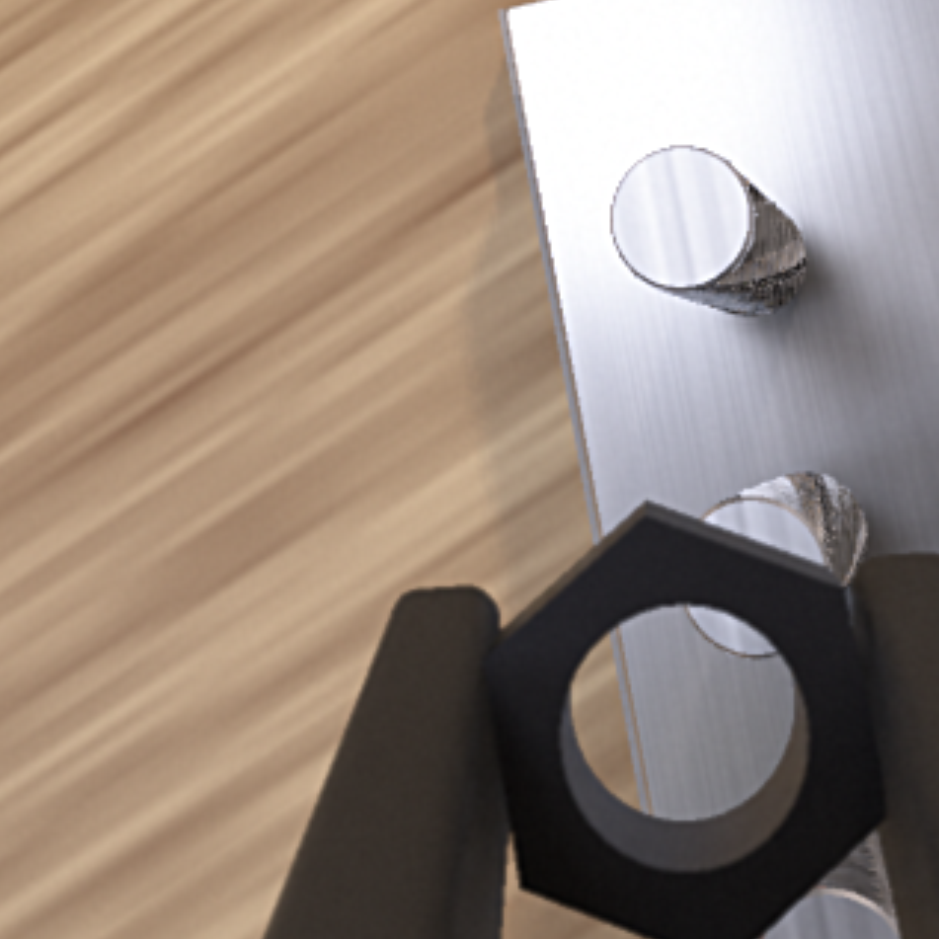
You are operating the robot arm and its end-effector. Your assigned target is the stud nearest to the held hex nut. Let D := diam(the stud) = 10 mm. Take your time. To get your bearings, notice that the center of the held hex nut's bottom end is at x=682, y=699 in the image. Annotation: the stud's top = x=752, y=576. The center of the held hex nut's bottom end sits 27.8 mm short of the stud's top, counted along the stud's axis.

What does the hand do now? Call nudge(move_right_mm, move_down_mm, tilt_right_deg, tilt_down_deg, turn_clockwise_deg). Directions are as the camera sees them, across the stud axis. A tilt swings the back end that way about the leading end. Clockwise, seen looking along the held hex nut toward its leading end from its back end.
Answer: nudge(0.1, -3.1, -9, -1, 0)
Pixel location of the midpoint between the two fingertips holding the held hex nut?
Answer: x=680, y=670
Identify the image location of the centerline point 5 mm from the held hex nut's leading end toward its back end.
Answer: x=683, y=720
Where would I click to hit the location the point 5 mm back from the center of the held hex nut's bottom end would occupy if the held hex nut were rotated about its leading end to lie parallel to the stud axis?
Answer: x=665, y=717
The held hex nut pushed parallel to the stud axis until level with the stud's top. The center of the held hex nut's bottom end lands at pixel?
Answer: x=752, y=629
